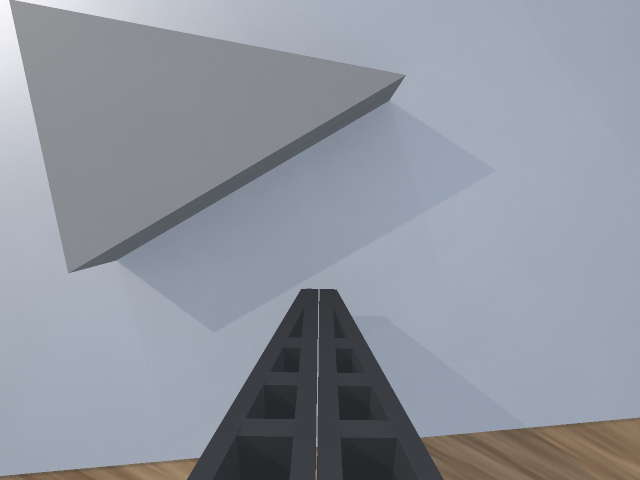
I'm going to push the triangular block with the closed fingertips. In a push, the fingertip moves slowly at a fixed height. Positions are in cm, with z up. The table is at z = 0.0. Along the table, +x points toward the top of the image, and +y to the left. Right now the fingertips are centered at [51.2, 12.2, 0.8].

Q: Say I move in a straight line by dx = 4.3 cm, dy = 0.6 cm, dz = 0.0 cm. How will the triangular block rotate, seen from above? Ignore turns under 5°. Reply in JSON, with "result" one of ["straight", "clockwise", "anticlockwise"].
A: {"result": "anticlockwise"}

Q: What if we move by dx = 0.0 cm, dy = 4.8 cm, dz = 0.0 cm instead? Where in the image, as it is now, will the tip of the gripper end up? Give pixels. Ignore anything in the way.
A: [90, 305]

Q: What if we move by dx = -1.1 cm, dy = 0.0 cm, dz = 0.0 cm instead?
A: [318, 358]

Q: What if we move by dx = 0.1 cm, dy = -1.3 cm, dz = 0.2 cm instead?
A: [382, 300]
